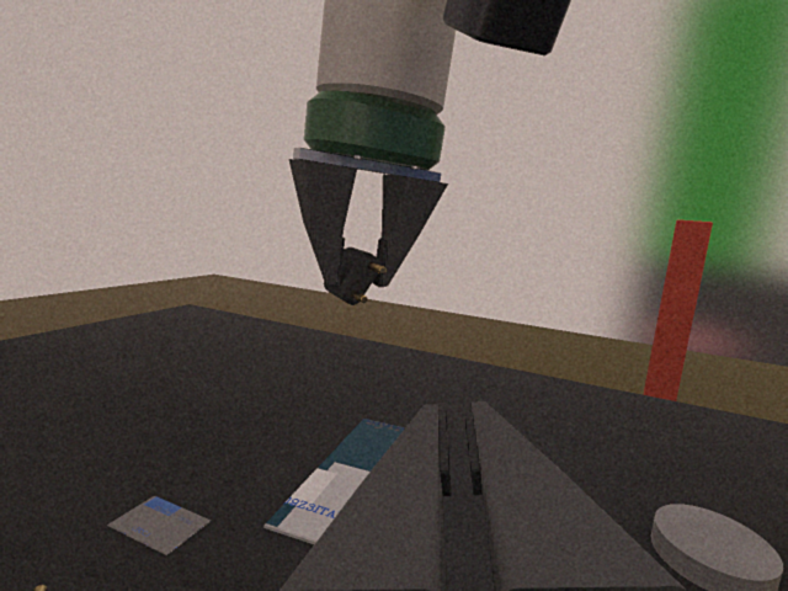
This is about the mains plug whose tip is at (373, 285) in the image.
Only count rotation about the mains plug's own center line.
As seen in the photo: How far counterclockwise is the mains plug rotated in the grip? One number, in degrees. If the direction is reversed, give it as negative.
-29.5

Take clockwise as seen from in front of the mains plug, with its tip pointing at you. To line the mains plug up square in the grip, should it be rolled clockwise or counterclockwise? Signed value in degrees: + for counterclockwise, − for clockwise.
+29.5

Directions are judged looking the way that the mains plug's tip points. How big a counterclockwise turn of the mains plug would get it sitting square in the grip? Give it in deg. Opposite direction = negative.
-29.5
